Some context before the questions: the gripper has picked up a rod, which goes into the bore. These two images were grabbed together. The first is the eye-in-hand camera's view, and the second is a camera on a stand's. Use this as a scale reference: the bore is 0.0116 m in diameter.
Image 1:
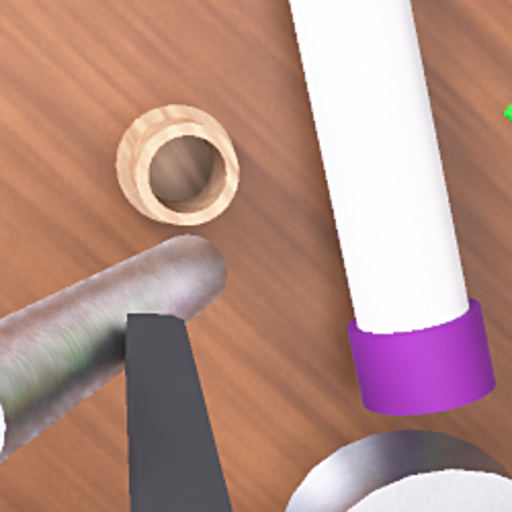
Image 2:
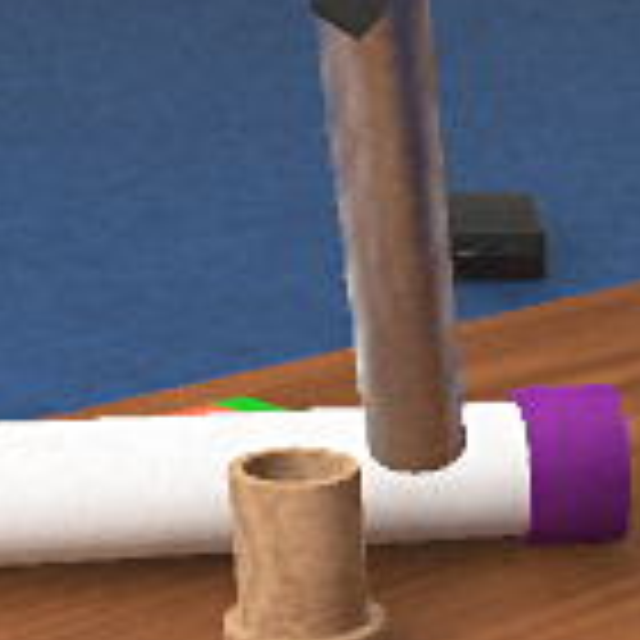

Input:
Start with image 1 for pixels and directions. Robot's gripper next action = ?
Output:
Swing the rod's back end 19° right, pivoting on its tip. Move the rod 14.2 mm up in the image. Then push it straight in.
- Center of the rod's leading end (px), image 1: (188, 273)
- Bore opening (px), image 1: (187, 174)
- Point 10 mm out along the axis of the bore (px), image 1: (194, 180)
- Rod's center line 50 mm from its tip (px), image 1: (78, 339)
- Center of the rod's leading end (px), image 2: (416, 443)
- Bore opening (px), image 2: (293, 466)
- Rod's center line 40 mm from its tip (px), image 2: (383, 121)
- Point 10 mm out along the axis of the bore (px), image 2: (287, 380)
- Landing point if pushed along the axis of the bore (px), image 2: (418, 469)
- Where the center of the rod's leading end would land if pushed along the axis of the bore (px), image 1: (186, 270)
